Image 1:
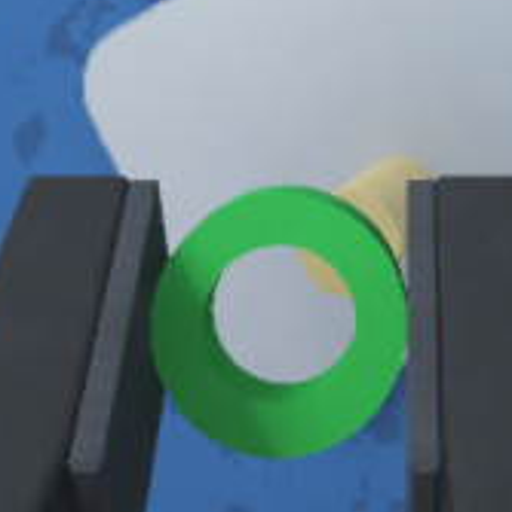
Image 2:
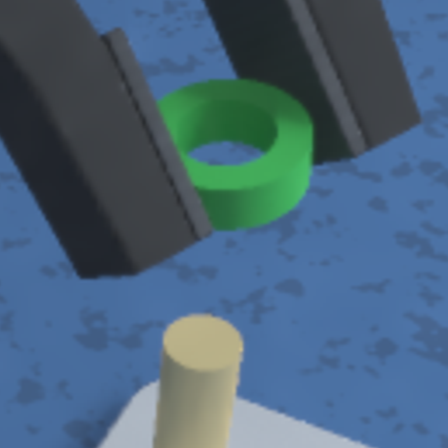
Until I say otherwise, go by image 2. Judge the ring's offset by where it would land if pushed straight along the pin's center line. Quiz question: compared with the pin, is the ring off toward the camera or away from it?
Away from it
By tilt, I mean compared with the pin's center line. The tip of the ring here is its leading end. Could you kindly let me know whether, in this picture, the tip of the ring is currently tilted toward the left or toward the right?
The tip is tilted toward the right.
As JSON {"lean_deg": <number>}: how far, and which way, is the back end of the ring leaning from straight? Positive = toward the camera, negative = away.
{"lean_deg": 4}
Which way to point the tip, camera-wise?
Toward the camera.
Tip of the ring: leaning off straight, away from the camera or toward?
Away
